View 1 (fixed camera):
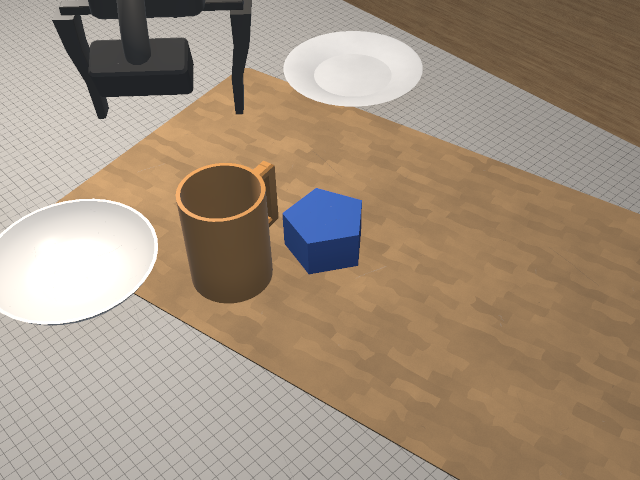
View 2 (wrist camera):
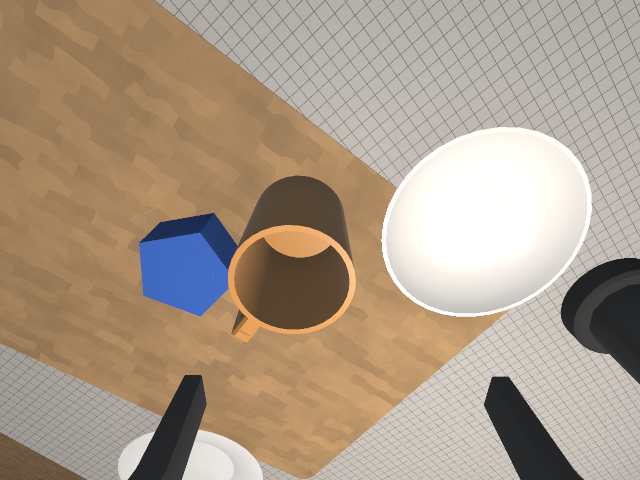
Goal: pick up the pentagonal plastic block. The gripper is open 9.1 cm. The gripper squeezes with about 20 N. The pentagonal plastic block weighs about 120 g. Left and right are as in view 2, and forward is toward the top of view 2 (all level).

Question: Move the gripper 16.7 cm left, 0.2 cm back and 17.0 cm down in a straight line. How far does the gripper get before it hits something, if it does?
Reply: About 13.5 cm
